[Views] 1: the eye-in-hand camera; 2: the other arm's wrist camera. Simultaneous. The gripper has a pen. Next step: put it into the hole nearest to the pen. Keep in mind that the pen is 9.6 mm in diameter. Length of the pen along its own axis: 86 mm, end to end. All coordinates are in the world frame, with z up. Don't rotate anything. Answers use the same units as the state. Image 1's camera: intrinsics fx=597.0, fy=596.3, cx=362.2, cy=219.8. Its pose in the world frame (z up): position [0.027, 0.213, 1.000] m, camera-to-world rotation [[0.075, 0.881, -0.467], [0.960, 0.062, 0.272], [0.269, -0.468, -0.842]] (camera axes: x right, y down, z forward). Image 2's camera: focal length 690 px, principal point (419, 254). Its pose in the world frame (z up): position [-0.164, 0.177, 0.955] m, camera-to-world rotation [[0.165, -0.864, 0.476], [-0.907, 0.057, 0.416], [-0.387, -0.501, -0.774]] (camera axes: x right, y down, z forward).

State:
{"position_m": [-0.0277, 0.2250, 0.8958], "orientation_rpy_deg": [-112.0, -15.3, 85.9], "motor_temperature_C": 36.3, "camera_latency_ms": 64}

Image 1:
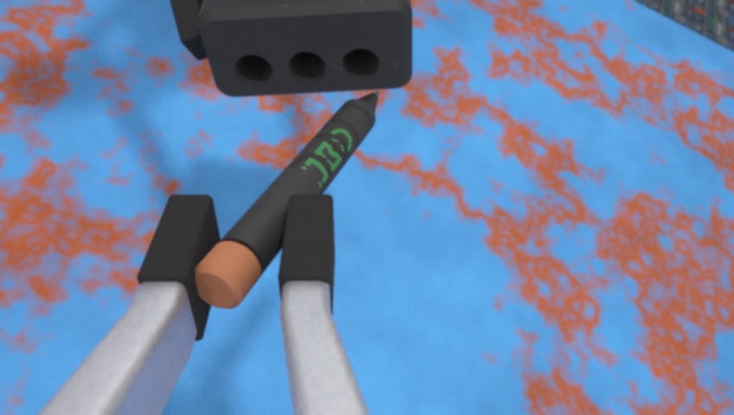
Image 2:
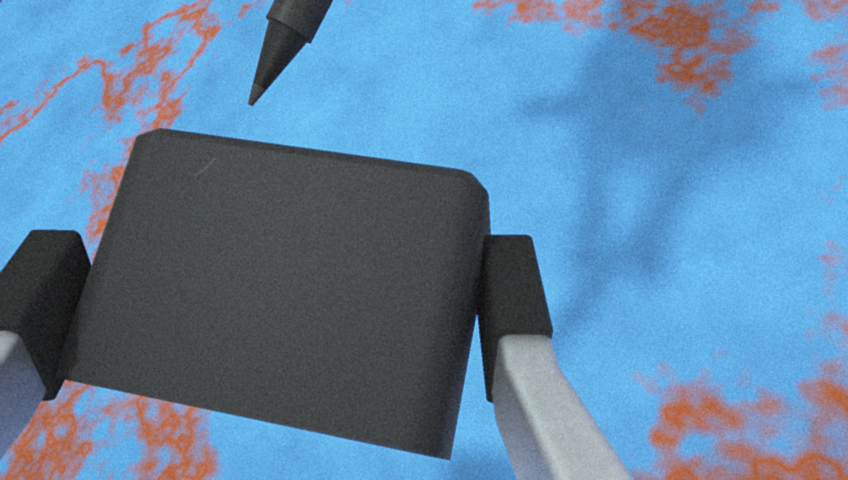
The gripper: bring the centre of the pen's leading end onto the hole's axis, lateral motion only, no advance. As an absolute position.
[-0.0278, 0.2208, 0.8935]
